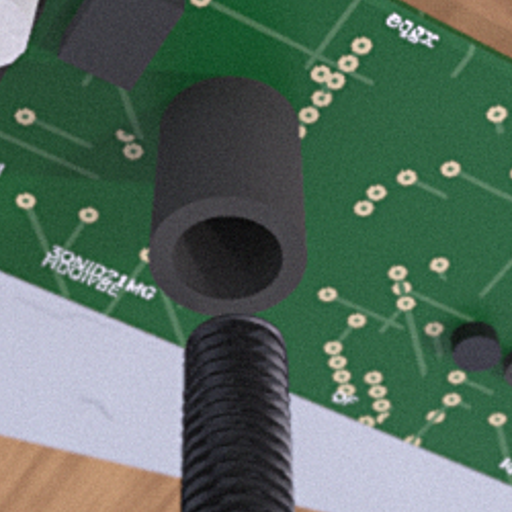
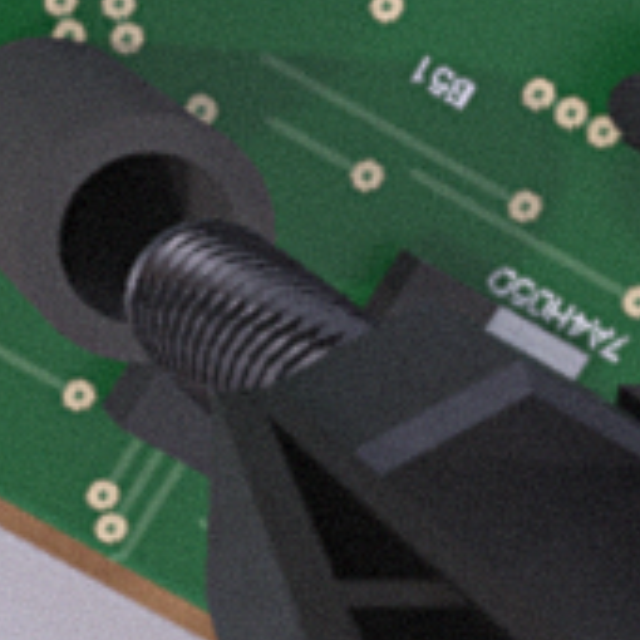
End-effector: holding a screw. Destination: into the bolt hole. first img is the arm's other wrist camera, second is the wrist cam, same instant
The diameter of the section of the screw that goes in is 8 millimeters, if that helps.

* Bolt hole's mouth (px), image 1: (227, 258)
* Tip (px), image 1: (235, 347)
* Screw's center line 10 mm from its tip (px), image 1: (236, 457)
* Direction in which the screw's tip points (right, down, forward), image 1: [-0.03, -0.51, 0.86]
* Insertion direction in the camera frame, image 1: [-0.01, -0.49, 0.87]
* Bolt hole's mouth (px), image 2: (147, 238)
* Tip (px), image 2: (204, 296)
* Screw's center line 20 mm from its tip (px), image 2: (394, 457)
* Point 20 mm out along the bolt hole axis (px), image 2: (316, 385)
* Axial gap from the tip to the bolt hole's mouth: 9.4 mm
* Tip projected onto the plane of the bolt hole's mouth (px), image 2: (133, 233)
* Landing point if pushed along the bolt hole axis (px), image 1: (236, 261)
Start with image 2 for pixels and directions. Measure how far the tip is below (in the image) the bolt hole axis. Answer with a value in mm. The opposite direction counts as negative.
-0.3
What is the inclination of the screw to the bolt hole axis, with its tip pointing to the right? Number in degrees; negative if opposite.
1
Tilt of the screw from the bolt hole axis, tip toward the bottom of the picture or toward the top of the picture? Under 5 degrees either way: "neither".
neither
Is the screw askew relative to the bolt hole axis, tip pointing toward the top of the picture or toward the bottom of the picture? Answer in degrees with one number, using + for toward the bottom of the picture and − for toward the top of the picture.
1
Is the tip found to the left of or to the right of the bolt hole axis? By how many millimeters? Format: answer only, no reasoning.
0.7 mm left
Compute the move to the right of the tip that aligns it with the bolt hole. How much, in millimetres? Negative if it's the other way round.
0.7
